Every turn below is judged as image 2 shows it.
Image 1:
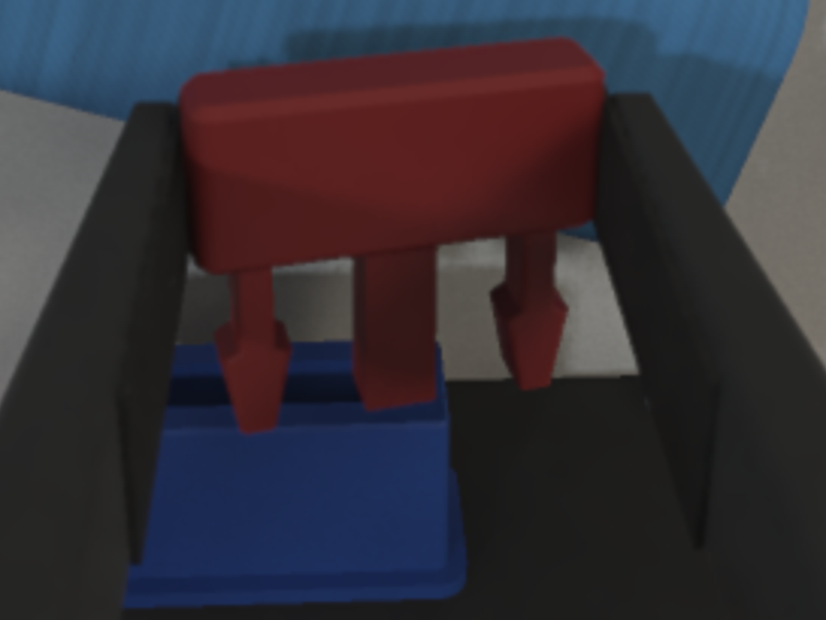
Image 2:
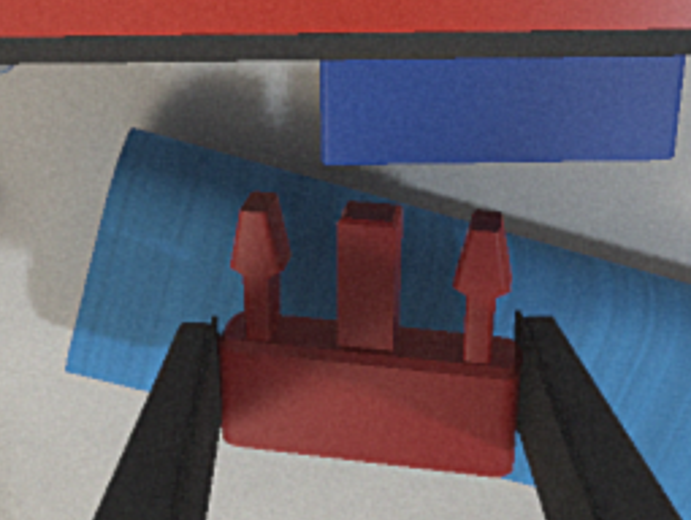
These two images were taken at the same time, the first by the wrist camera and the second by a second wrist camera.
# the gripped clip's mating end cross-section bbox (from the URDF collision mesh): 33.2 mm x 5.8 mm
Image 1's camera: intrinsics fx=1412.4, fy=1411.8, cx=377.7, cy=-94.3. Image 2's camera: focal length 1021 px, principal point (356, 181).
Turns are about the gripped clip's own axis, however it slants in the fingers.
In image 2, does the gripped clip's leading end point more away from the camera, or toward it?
Toward
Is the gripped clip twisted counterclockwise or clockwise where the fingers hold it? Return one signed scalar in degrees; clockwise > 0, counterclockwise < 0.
+12
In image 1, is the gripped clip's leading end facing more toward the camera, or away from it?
Away
